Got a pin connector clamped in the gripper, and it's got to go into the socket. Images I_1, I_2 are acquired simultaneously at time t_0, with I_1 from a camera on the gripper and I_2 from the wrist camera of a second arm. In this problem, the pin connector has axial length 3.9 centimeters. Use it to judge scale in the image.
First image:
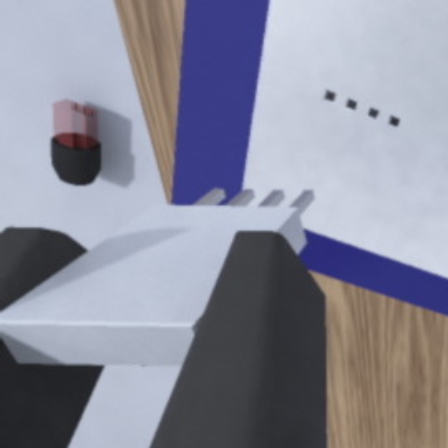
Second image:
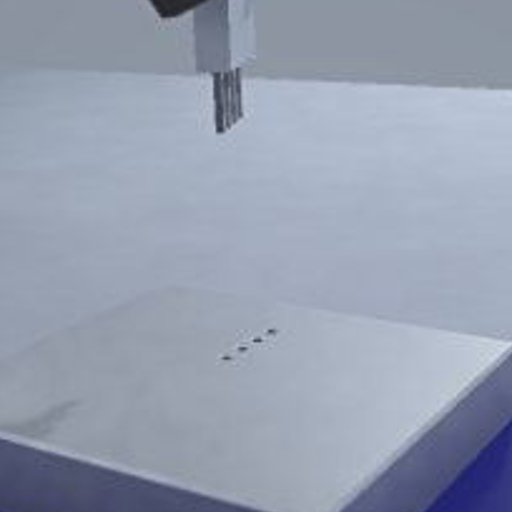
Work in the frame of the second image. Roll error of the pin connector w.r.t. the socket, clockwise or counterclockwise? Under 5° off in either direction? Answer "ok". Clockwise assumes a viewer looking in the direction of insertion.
Counterclockwise
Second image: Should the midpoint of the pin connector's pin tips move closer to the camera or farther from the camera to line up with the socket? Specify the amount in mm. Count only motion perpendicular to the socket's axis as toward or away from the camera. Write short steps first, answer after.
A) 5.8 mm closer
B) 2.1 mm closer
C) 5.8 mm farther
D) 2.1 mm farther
The second image: tip at (230, 125), socket at (249, 343)
The first image: tip at (264, 193), socket at (362, 109)
Let g be the gap along the axis, d the offset away from the second image's camera, and s the offset to the right in the second image
s ≈ -1.7 mm
In the second image it looks 39.9 mm out along the axis: 0.93 g + 0.36 d = 39.9
In the first image it looks 21.7 mm out along the axis: 0.4 g + 0.81 d - 0.44 s = 21.7
Solving: g = 40.7 mm, d = 5.8 mm
Answer: A
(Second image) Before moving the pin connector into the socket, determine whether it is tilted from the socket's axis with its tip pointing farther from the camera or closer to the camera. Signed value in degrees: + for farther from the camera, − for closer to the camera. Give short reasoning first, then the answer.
If it were straight, the pin connector would be seen about 80° from end-on
It's seen about 80° from end-on
Its rear end leans 80 - 80 = 0°
Answer: 0
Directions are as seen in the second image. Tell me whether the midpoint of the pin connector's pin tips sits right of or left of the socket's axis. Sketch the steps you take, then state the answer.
Tip at (230, 125), socket at (249, 343)
Gap along the axis ≈ 40.6 mm
Pushed straight in, it lands at (240, 333)
Its miss has a component of 8.9 px left
Scale that way ≈ 5.23 px/mm
Offset = 8.9 / 5.23 = 1.7 mm
Answer: Left
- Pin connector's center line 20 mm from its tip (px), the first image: (199, 254)
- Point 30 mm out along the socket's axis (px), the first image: (315, 155)
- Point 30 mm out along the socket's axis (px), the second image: (242, 188)
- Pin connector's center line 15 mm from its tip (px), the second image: (225, 40)
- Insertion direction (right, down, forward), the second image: [0.02, 0.94, 0.34]
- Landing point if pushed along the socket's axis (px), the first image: (341, 121)
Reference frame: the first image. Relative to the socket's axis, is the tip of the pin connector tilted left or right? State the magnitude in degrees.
0°
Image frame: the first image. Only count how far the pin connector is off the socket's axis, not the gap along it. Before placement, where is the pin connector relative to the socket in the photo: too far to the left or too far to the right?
It's too far to the left.
